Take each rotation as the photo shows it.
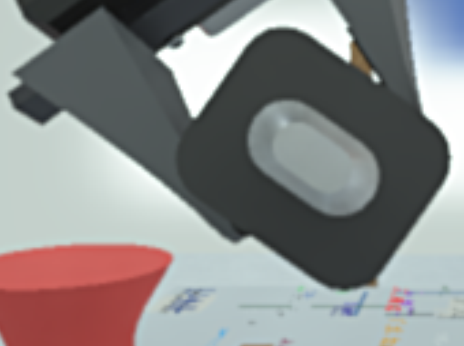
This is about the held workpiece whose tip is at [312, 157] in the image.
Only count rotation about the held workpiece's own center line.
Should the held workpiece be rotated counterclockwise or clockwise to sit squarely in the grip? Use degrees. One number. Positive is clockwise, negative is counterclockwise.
21.1

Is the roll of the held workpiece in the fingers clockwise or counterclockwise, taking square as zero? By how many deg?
Counterclockwise, 21.1 degrees
